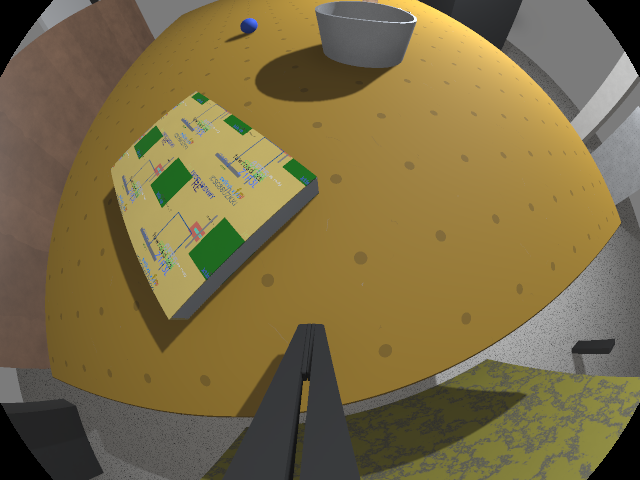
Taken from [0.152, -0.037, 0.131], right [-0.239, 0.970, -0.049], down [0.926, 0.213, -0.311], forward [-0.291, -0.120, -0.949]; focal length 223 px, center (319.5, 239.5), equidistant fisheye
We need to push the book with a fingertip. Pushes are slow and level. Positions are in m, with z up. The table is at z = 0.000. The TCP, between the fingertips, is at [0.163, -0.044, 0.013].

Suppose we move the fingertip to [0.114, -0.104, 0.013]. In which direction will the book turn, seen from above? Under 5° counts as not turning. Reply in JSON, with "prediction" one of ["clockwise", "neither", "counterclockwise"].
{"prediction": "neither"}
